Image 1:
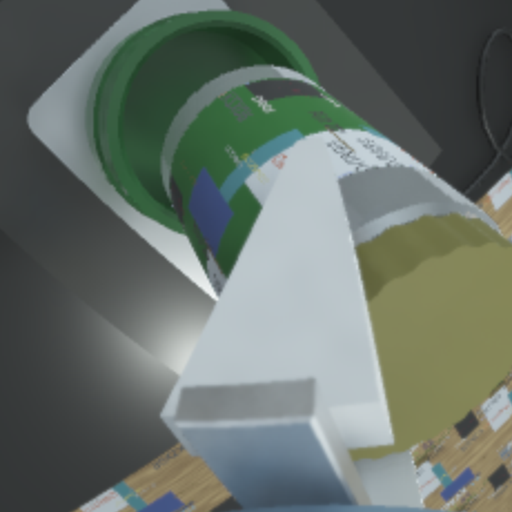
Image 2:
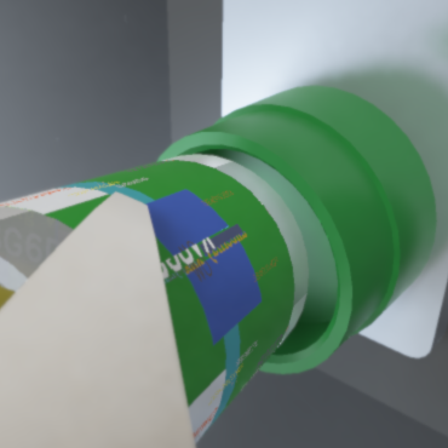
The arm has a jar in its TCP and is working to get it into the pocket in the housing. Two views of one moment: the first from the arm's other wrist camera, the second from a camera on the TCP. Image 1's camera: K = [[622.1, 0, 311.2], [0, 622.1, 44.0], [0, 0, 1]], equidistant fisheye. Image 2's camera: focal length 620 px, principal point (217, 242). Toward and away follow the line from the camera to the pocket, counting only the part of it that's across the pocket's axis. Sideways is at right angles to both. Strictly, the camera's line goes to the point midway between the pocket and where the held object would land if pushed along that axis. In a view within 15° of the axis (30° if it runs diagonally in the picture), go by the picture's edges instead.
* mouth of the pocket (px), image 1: (223, 126)
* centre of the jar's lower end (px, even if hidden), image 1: (251, 153)
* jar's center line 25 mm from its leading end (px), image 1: (280, 188)
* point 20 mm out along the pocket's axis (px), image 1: (242, 129)
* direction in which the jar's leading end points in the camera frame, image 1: [-0.42, -0.27, 0.87]
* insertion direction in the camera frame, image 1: [-0.45, 0.06, 0.89]
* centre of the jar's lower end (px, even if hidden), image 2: (206, 261)
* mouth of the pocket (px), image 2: (235, 259)
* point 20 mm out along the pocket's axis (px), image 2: (193, 286)
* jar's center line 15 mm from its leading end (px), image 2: (182, 277)
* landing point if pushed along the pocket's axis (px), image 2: (243, 238)
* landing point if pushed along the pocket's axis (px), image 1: (234, 148)
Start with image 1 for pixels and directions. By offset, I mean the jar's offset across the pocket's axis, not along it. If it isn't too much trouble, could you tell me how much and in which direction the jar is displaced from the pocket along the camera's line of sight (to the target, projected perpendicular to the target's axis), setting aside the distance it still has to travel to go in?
6 mm away from the camera
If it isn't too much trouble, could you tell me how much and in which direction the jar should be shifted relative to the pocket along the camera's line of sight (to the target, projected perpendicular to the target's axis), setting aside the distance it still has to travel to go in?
6 mm toward the camera
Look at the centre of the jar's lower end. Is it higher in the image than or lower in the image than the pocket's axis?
lower
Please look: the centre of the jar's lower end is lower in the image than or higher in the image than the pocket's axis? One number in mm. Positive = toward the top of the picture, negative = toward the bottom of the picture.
-7
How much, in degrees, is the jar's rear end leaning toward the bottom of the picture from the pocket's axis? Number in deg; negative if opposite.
19
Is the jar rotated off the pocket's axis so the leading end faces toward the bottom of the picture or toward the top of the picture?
up
